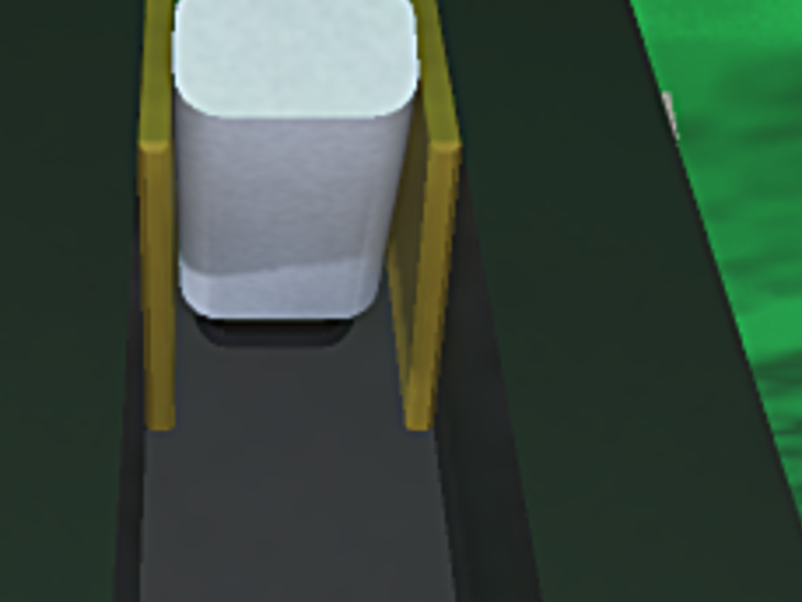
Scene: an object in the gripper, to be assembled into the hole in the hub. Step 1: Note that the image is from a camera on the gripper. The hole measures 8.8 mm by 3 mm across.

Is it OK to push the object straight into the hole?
Yes. It's lined up and straight, so slide it straight in.

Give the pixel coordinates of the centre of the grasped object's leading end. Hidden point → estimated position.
(275, 301)

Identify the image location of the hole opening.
(274, 312)

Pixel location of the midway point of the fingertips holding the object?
(283, 79)

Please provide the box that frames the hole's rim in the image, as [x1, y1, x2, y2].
[208, 291, 340, 334]

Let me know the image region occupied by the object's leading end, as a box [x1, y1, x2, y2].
[212, 283, 338, 320]

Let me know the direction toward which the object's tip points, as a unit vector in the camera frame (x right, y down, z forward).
[0.00, 0.55, 0.84]

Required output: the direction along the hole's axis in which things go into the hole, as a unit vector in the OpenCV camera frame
[0.00, 0.55, 0.84]

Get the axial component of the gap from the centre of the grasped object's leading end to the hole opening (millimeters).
1.8 mm

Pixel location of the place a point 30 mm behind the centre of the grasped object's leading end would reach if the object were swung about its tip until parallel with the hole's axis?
(292, 85)

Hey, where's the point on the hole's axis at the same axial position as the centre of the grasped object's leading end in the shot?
(275, 302)

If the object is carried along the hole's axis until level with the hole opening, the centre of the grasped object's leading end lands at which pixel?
(274, 311)

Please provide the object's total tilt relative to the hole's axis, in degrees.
0°
